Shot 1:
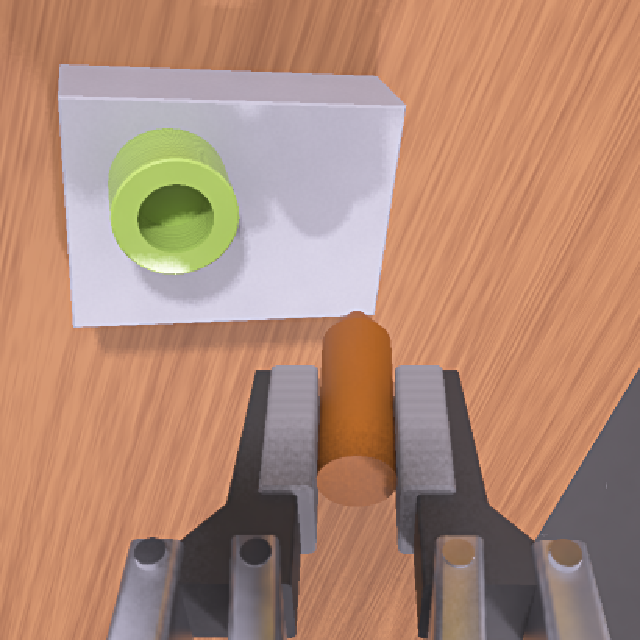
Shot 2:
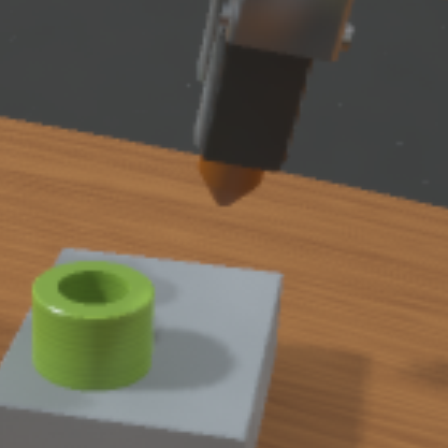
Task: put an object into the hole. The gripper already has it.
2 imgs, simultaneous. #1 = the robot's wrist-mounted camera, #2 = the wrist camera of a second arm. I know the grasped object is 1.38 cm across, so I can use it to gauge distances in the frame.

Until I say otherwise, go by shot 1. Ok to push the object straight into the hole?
Not yet. Swing the object's tail end 17° to the right and 4° nearer to the camera, pivoting on its tip. Shift the object 26 mm to the left and 33 mm nearer to the camera. Then guide it straight in.
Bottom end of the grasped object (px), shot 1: (356, 317)
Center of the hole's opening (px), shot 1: (176, 219)
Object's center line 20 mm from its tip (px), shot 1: (356, 386)
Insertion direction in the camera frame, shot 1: [-0.25, -0.53, 0.81]
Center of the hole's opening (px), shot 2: (93, 287)
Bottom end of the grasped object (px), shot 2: (223, 201)
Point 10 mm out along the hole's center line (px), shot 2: (94, 241)
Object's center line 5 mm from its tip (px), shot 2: (227, 183)
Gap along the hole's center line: 5 mm
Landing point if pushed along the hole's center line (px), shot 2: (221, 221)
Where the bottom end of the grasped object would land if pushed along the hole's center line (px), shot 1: (350, 305)

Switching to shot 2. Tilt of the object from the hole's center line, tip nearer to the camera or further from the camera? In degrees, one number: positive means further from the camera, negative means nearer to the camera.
16

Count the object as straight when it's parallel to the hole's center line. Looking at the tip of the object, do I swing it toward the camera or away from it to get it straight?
Toward
